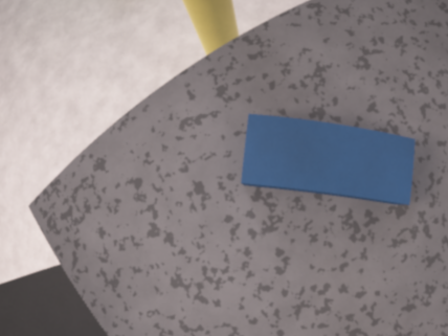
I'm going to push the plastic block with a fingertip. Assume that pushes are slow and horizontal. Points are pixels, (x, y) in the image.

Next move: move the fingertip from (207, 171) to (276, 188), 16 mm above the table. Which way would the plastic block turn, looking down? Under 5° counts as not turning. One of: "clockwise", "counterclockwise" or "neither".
counterclockwise
